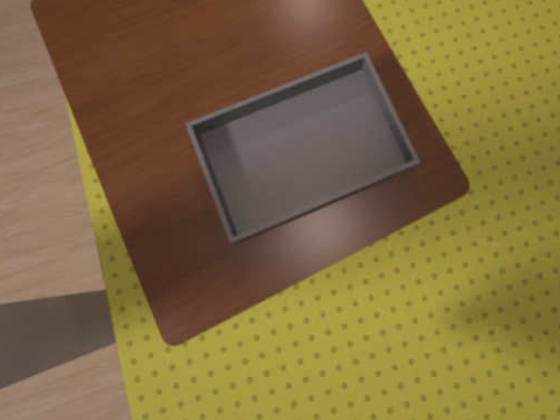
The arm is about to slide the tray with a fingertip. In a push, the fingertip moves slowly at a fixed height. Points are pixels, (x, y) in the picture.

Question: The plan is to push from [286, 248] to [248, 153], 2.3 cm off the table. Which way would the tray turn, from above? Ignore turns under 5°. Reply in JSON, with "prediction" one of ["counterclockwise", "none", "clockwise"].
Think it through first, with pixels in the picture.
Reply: In the picture, it goes mostly up.
The center of mass is at [303, 148]. Projected to the push's height, it's at [302, 144].
The push's line passes left of the center of mass.
Pushing up, left of the center of mass, turns it clockwise.
Answer: {"prediction": "clockwise"}
